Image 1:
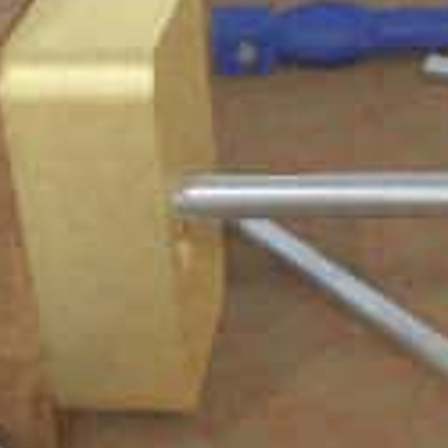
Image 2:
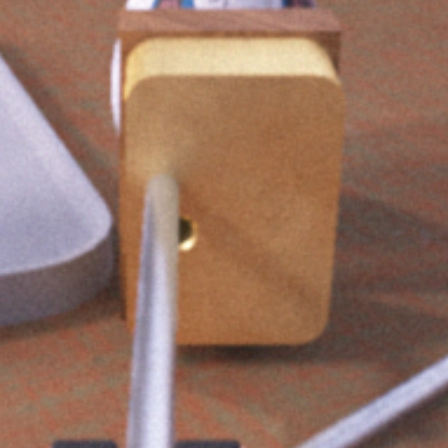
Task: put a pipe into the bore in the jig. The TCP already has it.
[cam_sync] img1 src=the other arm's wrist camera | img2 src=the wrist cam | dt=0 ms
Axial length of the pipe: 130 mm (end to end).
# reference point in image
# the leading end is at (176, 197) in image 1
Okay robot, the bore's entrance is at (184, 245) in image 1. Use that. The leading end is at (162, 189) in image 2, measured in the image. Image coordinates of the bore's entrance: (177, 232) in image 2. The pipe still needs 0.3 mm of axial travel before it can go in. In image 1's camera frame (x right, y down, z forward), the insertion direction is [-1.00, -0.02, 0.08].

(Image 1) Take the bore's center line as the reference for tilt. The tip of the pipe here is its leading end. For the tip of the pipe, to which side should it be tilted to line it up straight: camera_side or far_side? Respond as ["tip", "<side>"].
["tip", "camera_side"]
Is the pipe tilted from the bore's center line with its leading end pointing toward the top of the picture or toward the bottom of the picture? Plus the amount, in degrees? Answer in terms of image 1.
1° down
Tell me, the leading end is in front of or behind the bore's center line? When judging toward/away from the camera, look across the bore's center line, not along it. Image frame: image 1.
In front
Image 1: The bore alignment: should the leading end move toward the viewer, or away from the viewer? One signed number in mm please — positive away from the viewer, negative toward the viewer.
8.2
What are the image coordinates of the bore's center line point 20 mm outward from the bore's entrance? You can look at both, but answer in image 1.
(303, 246)
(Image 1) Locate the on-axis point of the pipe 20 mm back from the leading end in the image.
(300, 197)
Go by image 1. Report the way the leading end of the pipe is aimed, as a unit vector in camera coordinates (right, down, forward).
[-0.99, -0.01, 0.13]
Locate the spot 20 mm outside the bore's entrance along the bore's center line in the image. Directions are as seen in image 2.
(180, 278)
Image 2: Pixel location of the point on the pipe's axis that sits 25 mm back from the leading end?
(160, 241)
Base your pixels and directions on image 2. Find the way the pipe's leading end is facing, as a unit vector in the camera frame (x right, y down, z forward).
[0.03, -0.43, 0.90]
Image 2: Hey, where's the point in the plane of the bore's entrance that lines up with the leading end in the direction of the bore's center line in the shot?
(162, 188)
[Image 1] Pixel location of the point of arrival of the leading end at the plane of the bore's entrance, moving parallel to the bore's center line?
(175, 197)
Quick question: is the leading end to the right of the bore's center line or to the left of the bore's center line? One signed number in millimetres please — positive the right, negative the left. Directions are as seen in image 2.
-2.9
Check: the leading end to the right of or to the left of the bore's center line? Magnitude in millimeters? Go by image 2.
2.9 mm left
